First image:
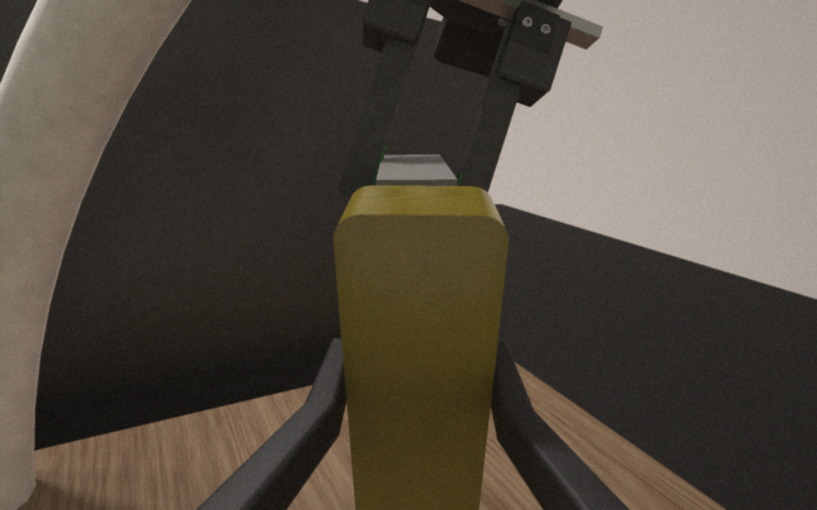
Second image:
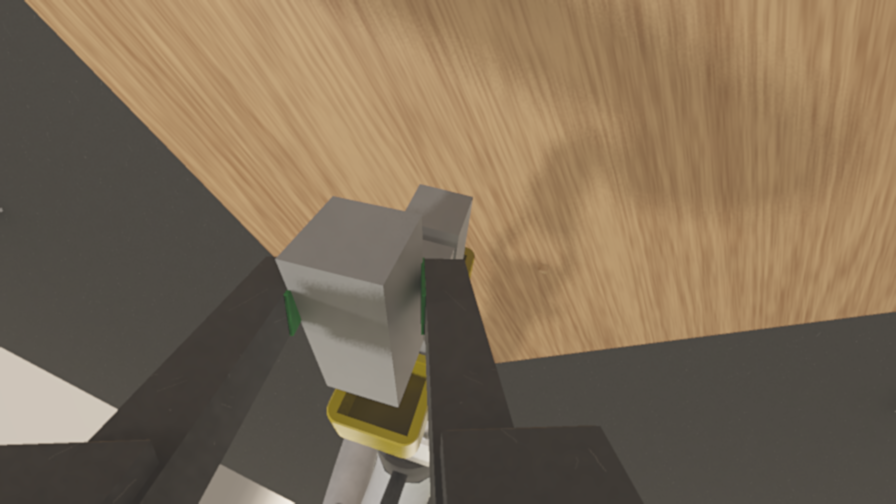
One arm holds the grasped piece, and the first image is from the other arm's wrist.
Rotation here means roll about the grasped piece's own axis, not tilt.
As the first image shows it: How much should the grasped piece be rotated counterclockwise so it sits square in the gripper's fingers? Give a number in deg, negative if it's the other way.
-18.9
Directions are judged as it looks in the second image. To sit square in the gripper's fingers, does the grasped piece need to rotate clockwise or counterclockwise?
counterclockwise
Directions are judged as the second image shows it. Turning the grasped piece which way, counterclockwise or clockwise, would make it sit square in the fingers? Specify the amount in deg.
18.9 degrees counterclockwise
